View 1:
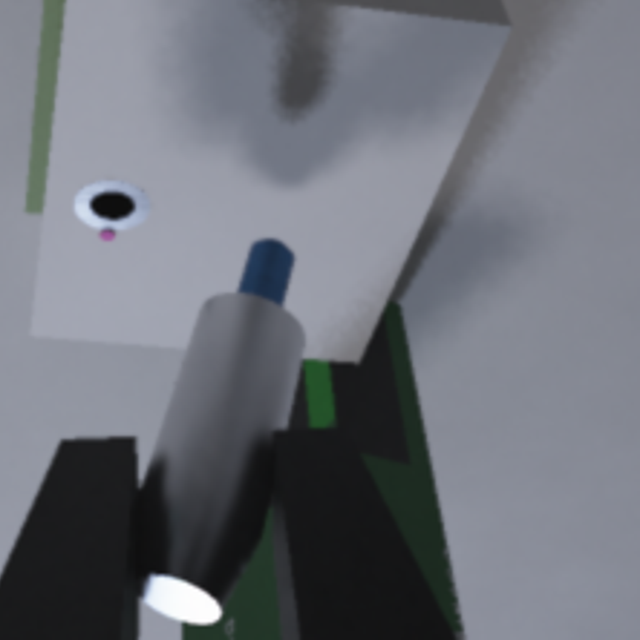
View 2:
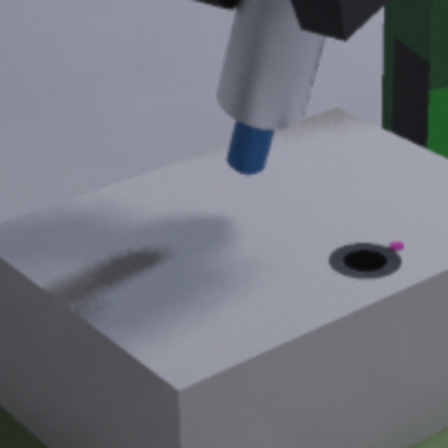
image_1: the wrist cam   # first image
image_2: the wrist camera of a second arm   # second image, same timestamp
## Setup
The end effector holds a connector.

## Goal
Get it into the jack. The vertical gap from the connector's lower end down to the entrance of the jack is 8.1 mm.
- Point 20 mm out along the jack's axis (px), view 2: (367, 122)
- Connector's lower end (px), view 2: (244, 166)
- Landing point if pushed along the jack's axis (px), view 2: (245, 218)

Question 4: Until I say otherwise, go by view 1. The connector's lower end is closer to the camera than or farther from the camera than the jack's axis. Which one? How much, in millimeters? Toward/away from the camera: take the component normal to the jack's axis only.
Closer, 2 mm
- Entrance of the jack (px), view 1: (112, 205)
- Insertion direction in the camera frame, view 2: [0.00, 0.93, 0.36]
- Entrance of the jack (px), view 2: (365, 260)
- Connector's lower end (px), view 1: (273, 248)
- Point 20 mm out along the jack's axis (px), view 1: (100, 349)
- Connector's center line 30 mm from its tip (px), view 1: (204, 499)
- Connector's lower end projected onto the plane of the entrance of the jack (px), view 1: (269, 195)

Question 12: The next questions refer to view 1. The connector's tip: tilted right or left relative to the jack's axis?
Right

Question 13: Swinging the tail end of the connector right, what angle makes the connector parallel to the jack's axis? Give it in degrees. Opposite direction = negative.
+17

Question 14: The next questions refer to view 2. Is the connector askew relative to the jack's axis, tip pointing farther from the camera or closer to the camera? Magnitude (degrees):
Farther, 11°
